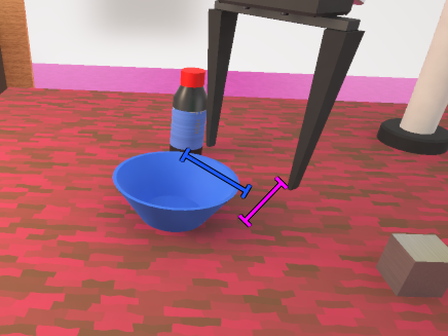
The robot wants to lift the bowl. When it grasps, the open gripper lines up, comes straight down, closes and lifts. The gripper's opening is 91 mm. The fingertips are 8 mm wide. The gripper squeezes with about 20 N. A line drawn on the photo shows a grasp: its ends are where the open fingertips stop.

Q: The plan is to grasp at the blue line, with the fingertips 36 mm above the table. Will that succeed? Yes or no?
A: No
